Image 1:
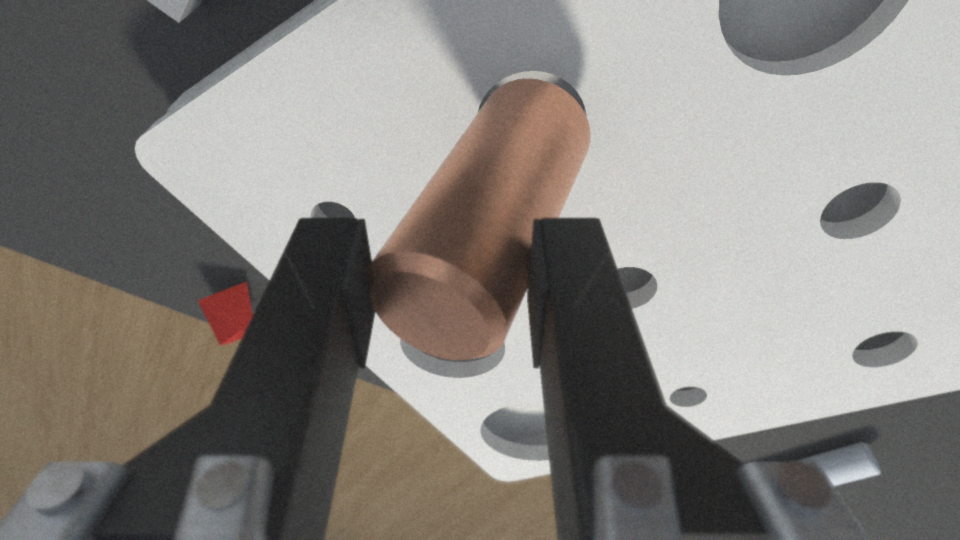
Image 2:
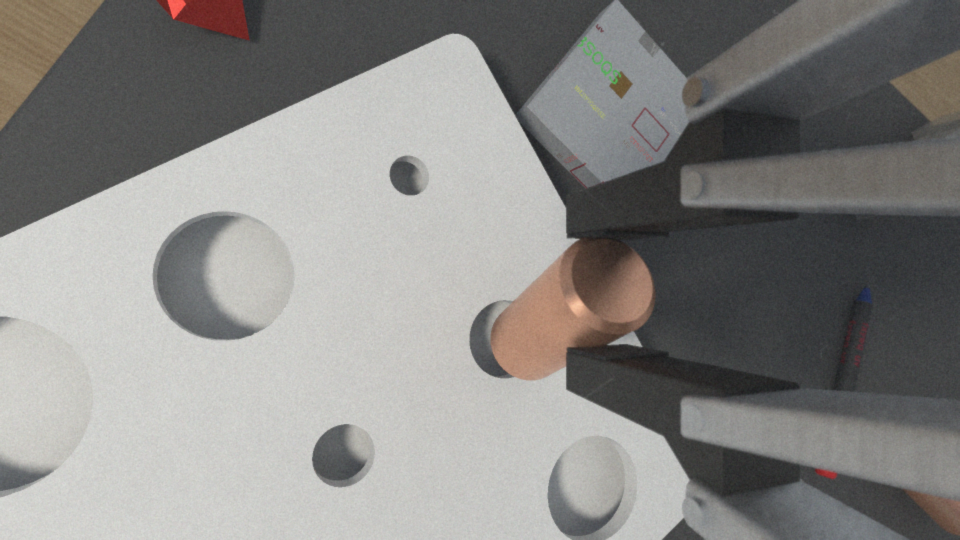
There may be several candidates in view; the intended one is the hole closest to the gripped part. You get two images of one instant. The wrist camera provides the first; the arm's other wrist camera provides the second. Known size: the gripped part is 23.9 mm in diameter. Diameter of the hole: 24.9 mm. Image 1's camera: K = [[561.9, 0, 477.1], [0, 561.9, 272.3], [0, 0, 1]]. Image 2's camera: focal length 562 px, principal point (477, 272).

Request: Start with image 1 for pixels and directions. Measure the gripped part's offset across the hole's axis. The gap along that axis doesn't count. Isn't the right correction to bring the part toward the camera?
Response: No
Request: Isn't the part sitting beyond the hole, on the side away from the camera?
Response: No
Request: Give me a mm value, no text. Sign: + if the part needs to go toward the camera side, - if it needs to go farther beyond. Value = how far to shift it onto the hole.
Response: -3.3
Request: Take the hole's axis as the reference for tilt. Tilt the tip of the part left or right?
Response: Left
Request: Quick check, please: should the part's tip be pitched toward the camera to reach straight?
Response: No
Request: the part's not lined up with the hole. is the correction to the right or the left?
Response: to the left
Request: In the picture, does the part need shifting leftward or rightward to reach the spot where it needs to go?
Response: It needs shifting leftward.
